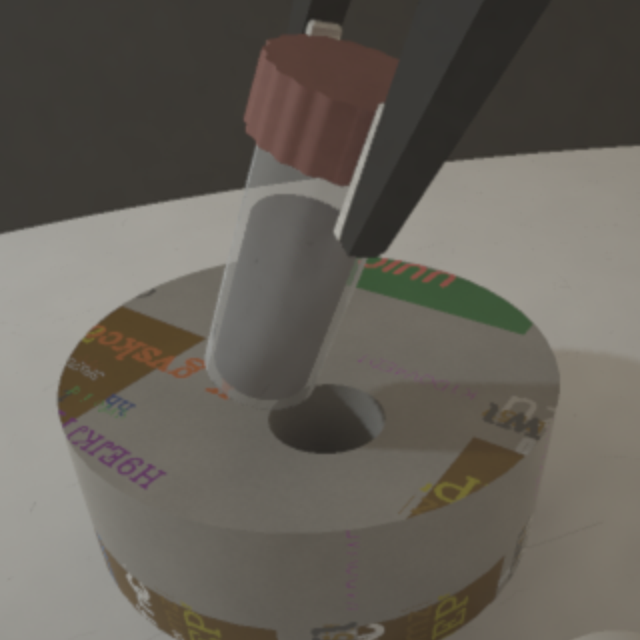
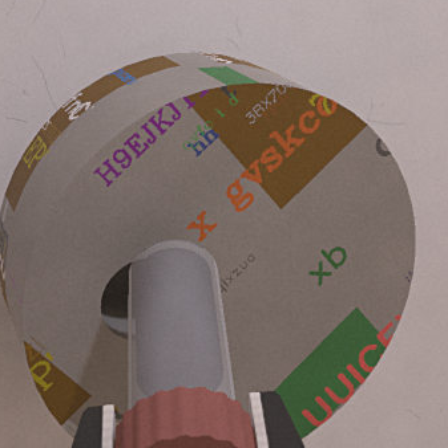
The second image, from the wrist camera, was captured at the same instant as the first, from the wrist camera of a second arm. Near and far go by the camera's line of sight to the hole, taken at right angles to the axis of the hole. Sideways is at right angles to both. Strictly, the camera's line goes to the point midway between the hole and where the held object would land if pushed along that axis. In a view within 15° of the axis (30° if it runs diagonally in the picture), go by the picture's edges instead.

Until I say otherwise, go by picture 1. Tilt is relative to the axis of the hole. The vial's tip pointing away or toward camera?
away

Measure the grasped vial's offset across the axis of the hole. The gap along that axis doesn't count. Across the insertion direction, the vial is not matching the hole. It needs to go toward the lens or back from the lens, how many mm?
Toward the lens, 1.7 mm.

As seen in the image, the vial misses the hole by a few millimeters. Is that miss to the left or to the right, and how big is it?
To the left, 11.1 mm

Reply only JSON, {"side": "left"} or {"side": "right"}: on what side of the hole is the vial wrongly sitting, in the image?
{"side": "left"}

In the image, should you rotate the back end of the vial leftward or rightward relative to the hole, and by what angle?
Leftward, 16.6°
